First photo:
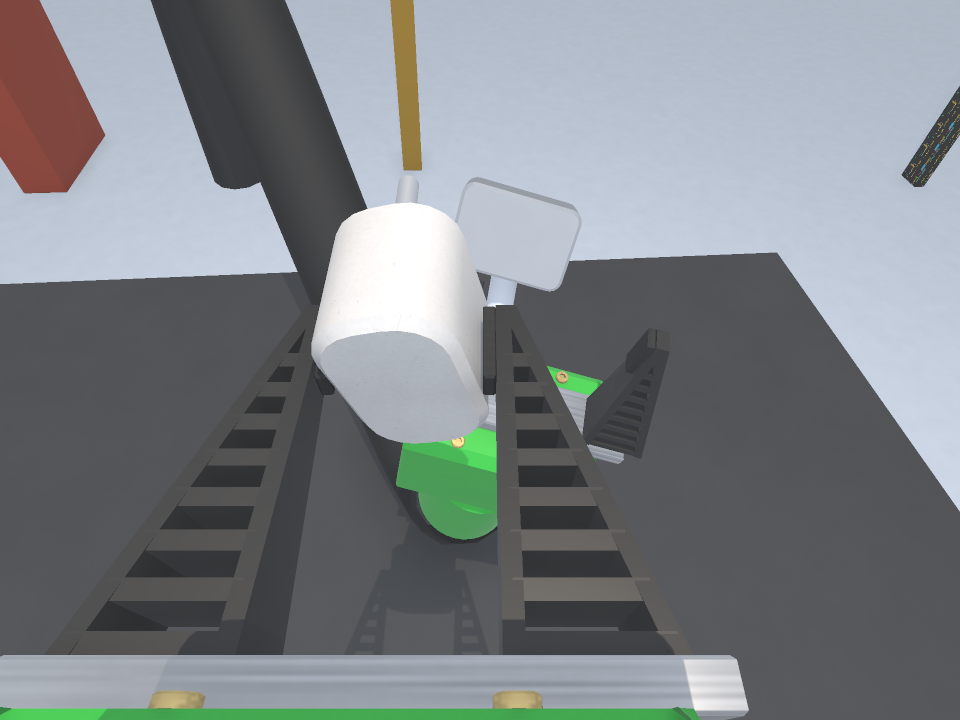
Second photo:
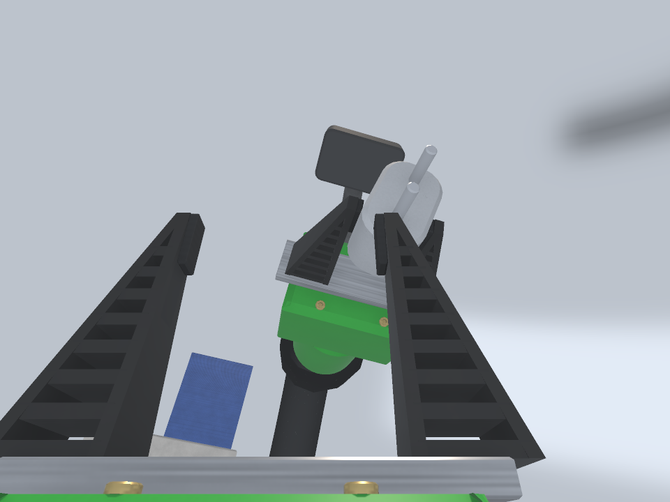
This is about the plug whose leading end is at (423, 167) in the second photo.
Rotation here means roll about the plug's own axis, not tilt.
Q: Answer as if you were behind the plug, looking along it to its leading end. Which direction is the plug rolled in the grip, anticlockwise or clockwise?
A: Anticlockwise

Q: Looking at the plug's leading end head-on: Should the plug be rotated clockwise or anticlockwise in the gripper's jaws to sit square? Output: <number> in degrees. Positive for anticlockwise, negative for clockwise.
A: 13.3

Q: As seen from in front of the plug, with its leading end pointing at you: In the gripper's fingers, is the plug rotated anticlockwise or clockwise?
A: Clockwise
